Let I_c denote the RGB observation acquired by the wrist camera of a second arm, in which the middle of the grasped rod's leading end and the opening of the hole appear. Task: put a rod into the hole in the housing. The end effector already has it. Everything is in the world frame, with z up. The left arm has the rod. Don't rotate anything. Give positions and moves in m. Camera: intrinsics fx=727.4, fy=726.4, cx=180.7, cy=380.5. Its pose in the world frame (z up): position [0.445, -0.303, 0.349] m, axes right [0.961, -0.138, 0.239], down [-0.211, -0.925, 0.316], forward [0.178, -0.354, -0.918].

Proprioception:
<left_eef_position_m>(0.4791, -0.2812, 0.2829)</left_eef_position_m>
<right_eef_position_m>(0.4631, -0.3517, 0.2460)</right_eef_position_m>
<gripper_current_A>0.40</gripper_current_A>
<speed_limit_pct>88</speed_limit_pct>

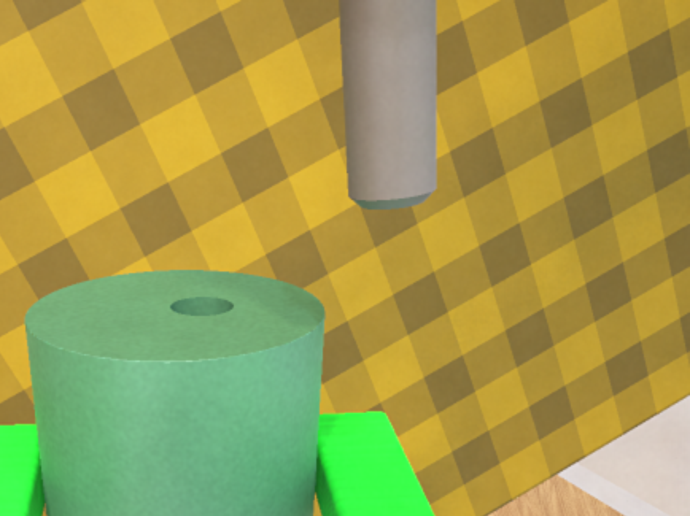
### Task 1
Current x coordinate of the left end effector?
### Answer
0.4791 m
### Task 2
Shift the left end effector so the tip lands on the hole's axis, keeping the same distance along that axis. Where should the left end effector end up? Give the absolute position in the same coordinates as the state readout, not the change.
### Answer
(0.4669, -0.2782, 0.2571)
